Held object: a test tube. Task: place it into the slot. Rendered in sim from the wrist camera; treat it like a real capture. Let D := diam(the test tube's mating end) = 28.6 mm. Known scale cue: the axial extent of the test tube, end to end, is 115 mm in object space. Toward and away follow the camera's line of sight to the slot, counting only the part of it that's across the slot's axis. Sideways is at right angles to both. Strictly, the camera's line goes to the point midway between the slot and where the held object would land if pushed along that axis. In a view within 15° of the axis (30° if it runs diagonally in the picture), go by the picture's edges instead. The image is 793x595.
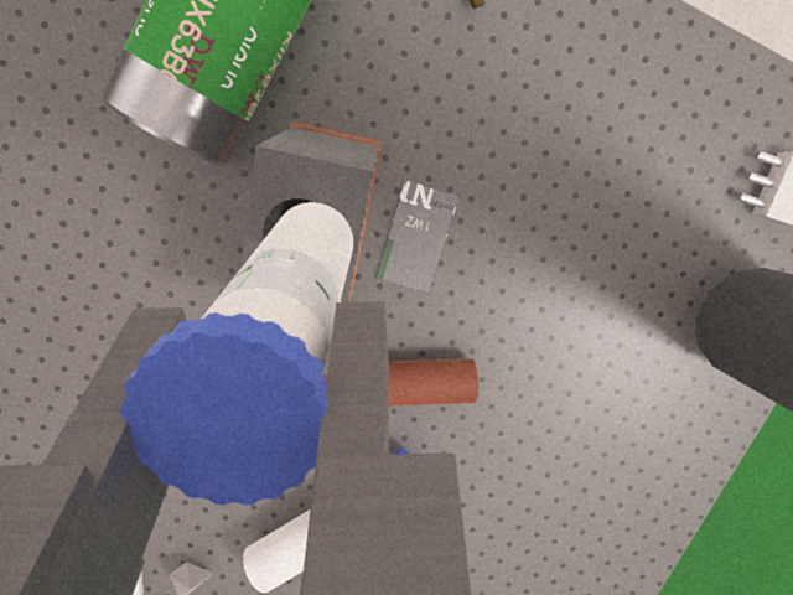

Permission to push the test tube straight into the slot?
Not yet. Shift the test tube 6 mm left and 8 mm farther from the camera. Then guide it straight in.
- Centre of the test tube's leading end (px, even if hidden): (314, 240)
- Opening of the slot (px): (300, 235)
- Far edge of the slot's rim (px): (283, 265)
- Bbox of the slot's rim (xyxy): [262, 198, 337, 270]
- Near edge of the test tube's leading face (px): (330, 210)
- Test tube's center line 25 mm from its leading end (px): (304, 262)
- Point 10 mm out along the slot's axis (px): (296, 242)
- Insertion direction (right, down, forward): [0.00, -0.37, 0.93]
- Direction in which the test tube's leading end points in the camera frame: [0.00, -0.37, 0.93]
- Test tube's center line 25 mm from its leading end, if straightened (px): (304, 262)
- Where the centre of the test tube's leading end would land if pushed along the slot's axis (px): (322, 225)
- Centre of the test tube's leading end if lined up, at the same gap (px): (290, 251)
